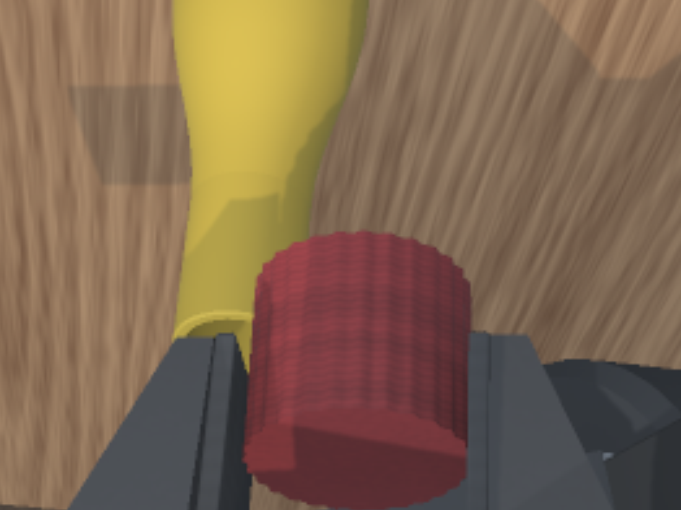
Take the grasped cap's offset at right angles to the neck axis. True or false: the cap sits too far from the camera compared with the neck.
False
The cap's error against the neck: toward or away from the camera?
Toward
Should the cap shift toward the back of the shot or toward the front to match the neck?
Toward the back
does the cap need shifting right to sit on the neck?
no
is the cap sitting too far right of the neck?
yes
